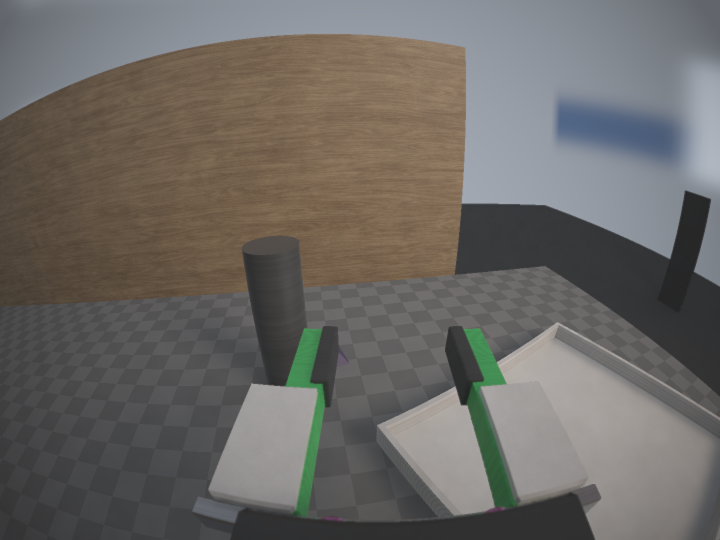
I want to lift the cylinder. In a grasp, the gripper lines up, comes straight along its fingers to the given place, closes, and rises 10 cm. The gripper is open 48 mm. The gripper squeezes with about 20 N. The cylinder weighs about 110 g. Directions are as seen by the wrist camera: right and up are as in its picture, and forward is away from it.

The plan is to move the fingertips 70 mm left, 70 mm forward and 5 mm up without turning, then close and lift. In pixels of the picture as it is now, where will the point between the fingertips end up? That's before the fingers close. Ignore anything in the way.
[276, 307]

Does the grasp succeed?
Yes
